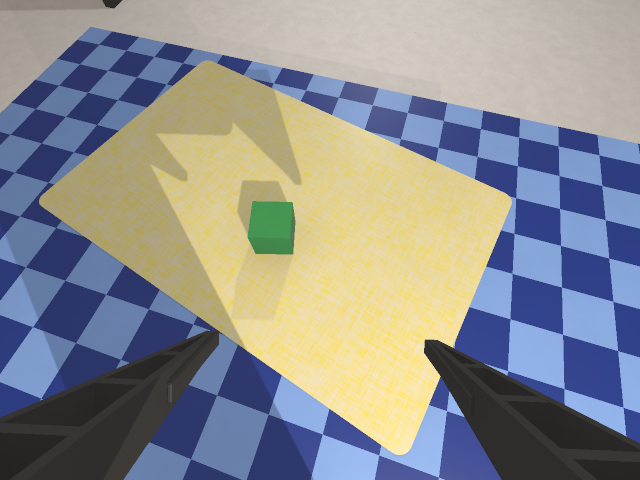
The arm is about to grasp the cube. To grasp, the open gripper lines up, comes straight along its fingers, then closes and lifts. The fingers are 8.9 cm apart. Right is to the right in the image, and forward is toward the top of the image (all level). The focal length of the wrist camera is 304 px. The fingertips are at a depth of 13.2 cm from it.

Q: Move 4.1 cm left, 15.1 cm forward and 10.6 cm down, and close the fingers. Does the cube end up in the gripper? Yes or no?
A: No

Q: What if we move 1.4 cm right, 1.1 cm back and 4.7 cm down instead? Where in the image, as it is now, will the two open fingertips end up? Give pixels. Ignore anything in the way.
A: [267, 370] and [426, 376]

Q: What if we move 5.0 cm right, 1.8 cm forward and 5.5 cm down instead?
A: [330, 319] and [473, 325]

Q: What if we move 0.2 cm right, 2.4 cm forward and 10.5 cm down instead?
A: [266, 323] and [380, 328]

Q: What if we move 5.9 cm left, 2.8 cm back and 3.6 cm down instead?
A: [116, 404] and [292, 411]

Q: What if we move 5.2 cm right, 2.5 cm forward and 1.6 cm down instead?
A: [336, 291] and [508, 297]

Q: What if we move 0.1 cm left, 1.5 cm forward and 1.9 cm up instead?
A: [207, 291] and [431, 300]

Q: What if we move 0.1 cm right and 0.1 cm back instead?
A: [221, 341] and [427, 349]

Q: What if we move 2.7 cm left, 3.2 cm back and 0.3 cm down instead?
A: [143, 421] and [364, 431]
